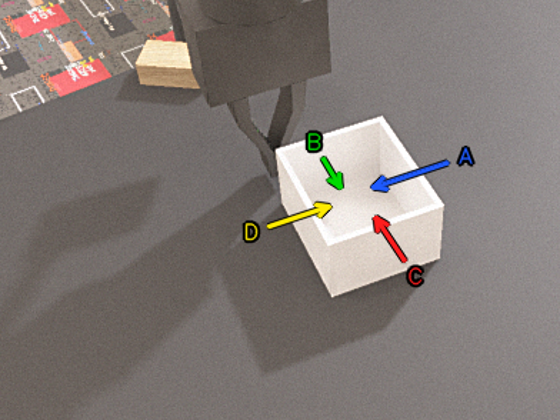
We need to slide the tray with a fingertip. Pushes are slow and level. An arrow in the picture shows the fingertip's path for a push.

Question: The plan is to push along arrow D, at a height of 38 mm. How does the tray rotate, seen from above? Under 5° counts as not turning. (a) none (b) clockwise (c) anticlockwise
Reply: a
